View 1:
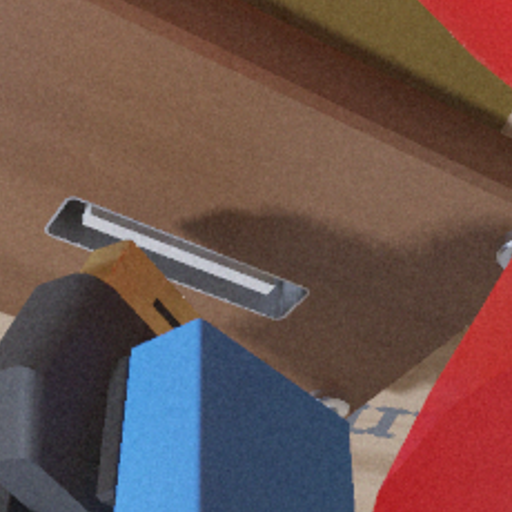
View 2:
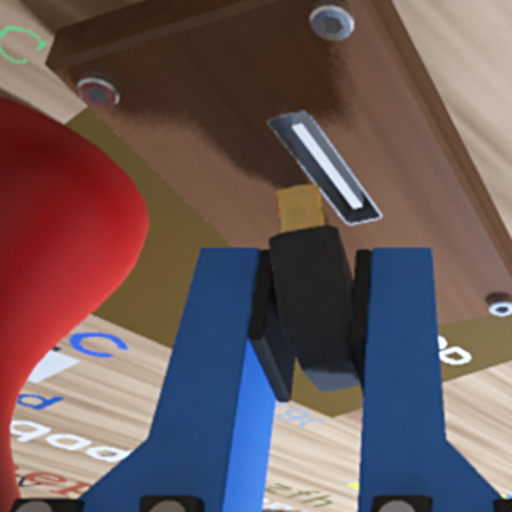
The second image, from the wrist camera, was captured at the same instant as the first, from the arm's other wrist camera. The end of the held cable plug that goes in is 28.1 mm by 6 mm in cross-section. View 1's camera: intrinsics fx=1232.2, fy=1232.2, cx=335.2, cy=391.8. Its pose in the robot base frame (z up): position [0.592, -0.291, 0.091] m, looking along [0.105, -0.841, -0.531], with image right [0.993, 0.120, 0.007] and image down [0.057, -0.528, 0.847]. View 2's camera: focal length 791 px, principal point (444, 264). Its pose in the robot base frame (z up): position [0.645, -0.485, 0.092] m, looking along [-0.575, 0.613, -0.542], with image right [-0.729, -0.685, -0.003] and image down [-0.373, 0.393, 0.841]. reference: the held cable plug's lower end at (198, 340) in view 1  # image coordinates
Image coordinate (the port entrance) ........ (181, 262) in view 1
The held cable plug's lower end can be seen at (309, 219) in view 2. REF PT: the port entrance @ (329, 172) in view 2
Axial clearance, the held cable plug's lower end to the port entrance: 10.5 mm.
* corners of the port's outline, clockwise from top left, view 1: (70, 196), (309, 290), (278, 319), (45, 231)
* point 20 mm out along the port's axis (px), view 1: (170, 421)
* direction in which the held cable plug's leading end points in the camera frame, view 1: [0.32, -0.74, 0.59]
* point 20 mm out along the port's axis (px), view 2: (318, 275)
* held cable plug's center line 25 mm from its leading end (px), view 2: (334, 375)
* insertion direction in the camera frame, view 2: [0.00, -0.84, 0.54]
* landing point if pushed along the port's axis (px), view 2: (315, 168)
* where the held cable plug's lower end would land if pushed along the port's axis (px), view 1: (203, 260)

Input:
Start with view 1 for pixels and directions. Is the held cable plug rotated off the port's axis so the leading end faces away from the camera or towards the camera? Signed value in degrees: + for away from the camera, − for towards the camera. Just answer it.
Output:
3

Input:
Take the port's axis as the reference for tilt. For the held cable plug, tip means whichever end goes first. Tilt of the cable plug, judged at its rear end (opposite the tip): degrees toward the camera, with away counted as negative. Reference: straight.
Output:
3°

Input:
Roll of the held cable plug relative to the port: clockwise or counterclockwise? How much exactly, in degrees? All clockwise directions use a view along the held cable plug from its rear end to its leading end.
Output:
clockwise, 20°

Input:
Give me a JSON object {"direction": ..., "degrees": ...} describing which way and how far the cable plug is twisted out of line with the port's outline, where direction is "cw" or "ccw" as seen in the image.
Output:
{"direction": "cw", "degrees": 20}

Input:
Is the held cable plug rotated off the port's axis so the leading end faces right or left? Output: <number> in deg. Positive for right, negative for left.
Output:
20

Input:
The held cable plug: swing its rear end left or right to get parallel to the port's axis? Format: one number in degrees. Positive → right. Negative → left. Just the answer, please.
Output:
20

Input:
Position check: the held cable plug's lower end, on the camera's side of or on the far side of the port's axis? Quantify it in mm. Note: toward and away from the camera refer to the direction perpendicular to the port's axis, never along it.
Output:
camera's side, 0.6 mm

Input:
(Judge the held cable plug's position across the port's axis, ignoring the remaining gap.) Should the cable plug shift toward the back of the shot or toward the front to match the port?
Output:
Toward the back

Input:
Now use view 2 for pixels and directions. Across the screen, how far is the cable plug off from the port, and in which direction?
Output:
2.3 mm to the left

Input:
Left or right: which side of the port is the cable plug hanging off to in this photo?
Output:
left
